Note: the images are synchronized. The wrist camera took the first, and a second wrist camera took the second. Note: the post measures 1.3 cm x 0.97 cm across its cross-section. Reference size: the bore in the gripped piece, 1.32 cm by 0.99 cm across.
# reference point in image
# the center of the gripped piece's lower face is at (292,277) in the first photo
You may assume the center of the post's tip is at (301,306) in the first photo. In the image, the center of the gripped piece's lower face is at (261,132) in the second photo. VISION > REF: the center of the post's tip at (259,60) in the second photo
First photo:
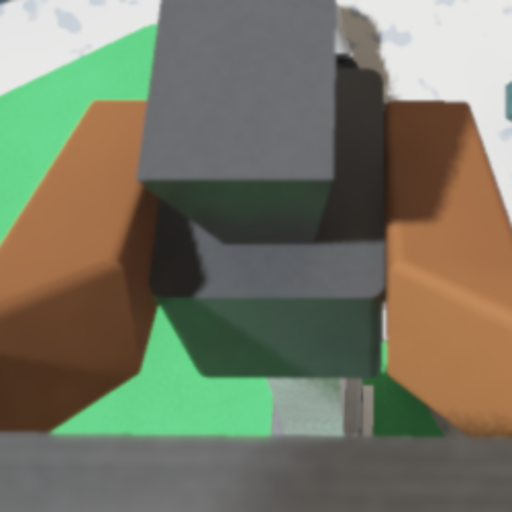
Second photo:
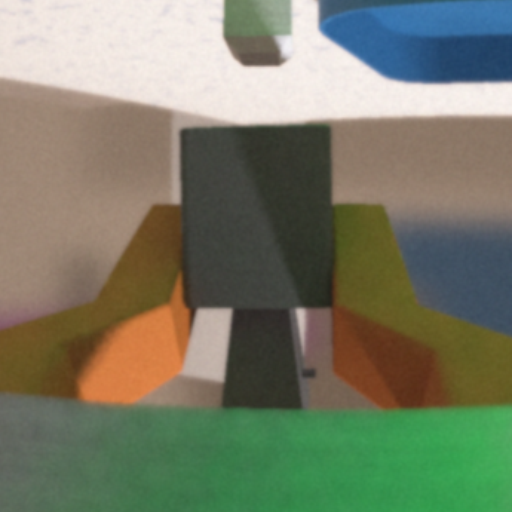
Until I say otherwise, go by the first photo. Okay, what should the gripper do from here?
It's lined up and straight, so guide it straight on.

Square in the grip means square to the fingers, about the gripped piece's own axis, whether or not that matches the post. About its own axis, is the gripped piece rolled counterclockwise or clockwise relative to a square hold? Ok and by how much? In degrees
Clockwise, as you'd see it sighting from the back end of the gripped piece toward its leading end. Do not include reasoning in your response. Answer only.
0 degrees
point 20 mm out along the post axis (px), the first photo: (291,244)
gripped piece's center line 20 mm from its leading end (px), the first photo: (276,196)
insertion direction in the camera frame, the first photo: [0.02, 0.44, 0.90]
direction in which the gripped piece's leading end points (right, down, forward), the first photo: [0.03, 0.47, 0.88]
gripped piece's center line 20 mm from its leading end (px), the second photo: (264,265)
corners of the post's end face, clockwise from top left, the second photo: (237,53), (277,52), (279,66), (243,66)
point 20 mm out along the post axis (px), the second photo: (259,191)
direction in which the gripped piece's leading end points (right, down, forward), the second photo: [-0.01, -0.99, -0.13]
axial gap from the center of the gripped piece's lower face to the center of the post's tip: 11.2 mm
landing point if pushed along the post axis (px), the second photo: (262,59)
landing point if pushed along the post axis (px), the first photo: (298,309)
